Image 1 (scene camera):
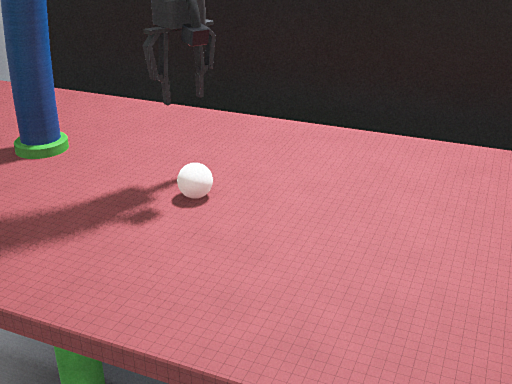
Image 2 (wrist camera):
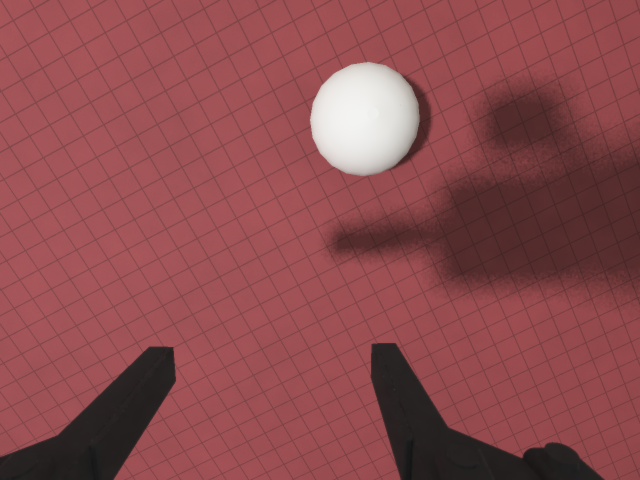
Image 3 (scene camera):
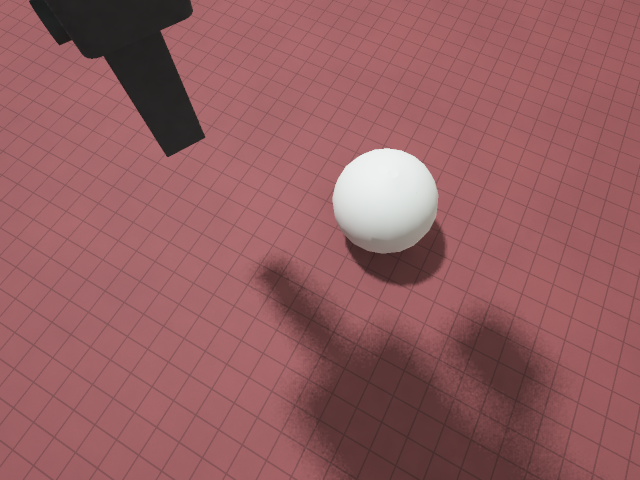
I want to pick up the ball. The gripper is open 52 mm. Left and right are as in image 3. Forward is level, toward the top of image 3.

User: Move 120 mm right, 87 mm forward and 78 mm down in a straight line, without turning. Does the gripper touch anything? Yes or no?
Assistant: No
